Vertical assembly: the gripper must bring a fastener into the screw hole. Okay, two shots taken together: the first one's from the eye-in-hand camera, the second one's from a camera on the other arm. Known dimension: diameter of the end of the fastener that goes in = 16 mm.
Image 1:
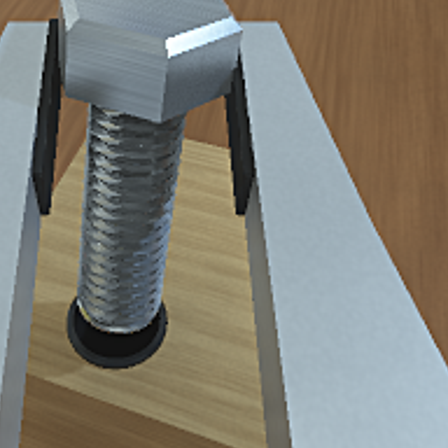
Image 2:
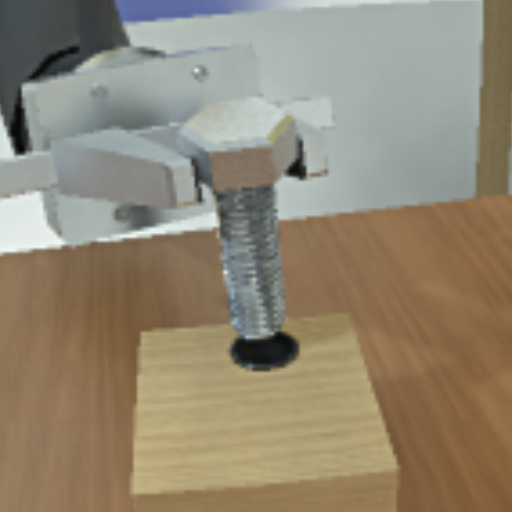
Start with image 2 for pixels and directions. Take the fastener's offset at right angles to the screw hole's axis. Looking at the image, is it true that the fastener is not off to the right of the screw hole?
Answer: Yes
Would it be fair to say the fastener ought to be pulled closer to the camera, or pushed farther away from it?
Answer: pulled
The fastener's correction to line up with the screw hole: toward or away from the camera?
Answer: Toward
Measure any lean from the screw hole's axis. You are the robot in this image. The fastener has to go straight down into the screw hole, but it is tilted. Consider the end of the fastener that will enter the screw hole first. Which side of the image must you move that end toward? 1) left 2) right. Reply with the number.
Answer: 1
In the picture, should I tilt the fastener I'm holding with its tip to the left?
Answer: Yes
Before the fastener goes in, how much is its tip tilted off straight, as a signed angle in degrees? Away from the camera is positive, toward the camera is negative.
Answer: +8°
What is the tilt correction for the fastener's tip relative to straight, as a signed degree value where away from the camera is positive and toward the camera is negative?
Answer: -8°
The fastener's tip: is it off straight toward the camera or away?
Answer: Away, by 8°.
